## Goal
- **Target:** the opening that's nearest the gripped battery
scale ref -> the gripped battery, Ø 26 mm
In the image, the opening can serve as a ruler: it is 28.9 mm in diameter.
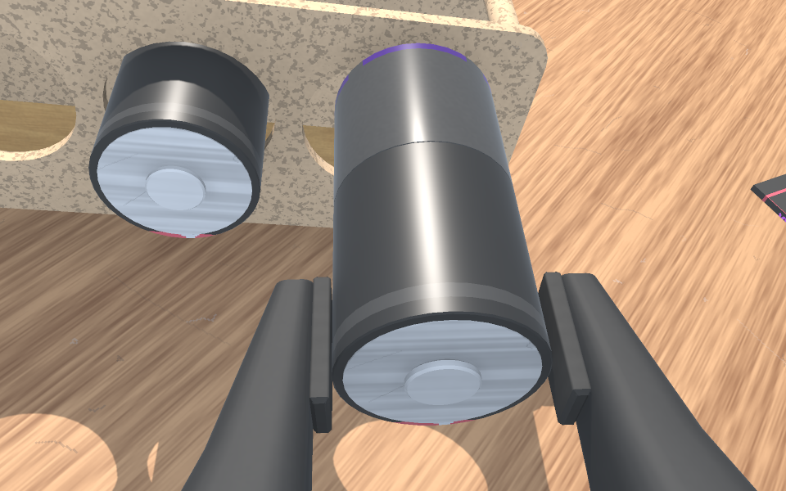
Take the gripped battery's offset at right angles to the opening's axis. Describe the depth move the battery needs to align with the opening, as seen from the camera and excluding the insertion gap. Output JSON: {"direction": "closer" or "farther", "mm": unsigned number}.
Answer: {"direction": "farther", "mm": 9.0}

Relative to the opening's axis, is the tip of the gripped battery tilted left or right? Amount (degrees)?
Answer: 1° right

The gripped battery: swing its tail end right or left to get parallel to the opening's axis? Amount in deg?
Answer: 1° right

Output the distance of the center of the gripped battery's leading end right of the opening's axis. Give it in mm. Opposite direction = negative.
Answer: 5.7

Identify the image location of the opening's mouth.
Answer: (382, 130)

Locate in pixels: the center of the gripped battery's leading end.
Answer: (413, 110)

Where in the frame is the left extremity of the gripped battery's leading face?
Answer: (335, 117)

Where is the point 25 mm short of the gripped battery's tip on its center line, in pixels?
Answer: (425, 221)

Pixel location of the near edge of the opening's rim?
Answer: (374, 63)

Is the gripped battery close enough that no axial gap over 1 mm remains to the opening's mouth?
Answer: no

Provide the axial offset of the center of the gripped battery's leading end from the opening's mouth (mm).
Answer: 6.5

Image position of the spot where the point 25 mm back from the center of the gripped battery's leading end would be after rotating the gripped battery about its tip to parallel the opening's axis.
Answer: (427, 222)

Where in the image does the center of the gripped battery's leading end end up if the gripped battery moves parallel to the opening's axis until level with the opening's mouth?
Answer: (410, 86)

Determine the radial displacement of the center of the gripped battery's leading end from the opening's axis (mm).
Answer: 10.6
